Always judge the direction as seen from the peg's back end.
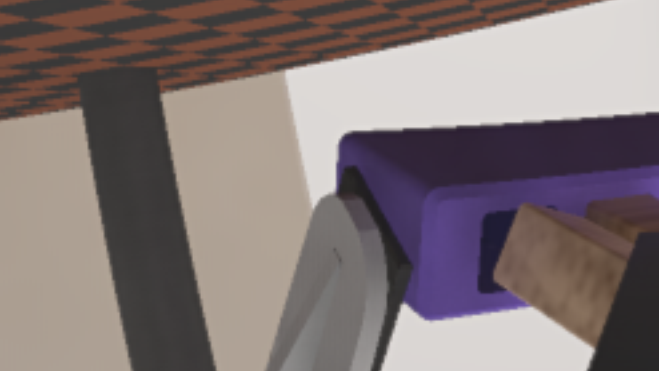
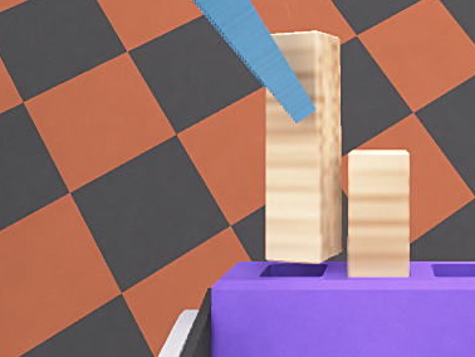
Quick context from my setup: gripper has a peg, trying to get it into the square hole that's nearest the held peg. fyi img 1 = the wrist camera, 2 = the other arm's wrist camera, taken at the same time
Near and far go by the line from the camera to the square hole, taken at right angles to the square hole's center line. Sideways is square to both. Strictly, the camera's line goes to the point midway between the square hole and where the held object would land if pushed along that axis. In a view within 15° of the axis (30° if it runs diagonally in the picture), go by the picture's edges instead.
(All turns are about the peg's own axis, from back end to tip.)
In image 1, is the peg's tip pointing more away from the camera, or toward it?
away
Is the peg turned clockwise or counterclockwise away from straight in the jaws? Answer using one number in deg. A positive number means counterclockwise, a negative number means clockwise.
-28
